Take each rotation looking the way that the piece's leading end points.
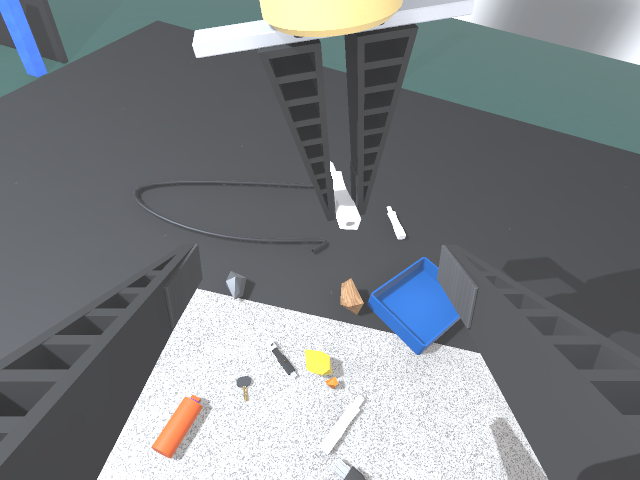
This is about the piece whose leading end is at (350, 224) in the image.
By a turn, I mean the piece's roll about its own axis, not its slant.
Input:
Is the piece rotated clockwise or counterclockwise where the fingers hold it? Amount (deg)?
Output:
Counterclockwise, 18°
